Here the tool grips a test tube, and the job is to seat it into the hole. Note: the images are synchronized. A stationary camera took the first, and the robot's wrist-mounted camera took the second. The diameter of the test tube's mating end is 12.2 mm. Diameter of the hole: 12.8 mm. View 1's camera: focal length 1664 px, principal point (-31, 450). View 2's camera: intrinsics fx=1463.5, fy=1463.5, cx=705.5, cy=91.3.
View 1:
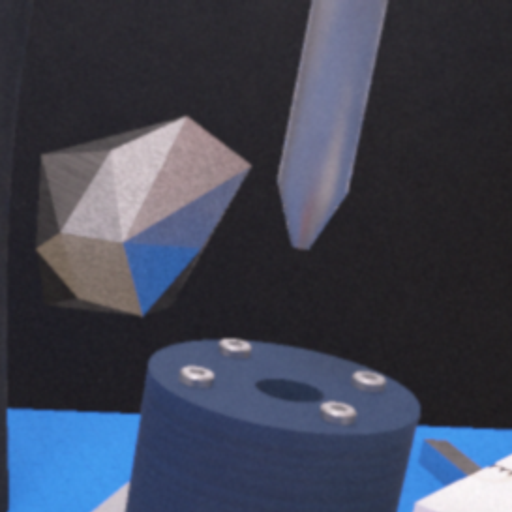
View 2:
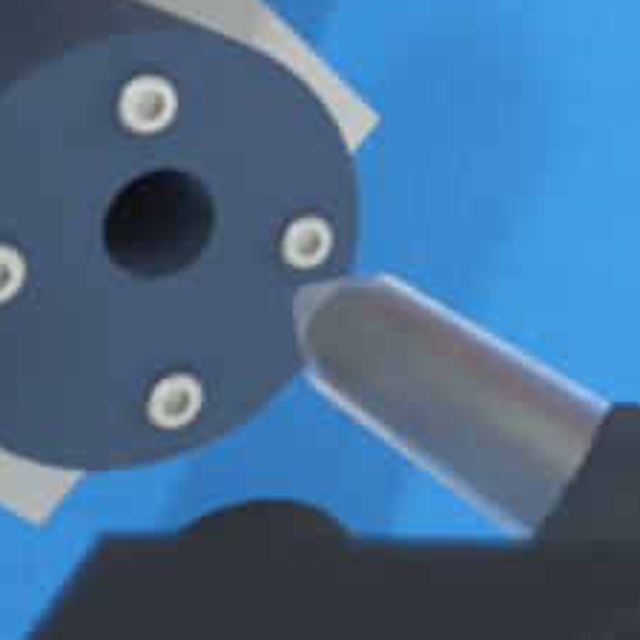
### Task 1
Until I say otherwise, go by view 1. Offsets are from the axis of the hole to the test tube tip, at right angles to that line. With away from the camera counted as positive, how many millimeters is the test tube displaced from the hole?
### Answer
-1.2 mm
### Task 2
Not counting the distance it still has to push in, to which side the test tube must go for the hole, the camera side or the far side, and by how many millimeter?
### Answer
To the far side, 1.2 mm.
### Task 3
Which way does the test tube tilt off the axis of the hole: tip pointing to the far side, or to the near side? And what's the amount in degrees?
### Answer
0 degrees
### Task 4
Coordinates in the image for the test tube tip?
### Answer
(300, 246)
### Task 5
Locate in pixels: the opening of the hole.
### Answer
(289, 390)
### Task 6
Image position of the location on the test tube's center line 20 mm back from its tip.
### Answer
(322, 135)
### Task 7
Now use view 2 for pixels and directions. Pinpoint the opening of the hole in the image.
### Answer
(160, 224)
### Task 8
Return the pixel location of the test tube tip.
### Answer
(306, 300)
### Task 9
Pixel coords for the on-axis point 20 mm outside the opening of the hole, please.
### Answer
(242, 278)
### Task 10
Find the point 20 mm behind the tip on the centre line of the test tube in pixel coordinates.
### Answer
(413, 370)
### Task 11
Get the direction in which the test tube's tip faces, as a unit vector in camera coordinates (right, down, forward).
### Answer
[-0.67, -0.21, 0.71]
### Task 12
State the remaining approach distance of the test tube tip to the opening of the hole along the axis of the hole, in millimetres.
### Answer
27.2 mm
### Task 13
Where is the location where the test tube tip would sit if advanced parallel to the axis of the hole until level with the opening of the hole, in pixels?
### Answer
(188, 224)
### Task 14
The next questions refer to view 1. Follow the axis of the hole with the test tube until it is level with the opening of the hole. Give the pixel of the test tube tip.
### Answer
(272, 389)
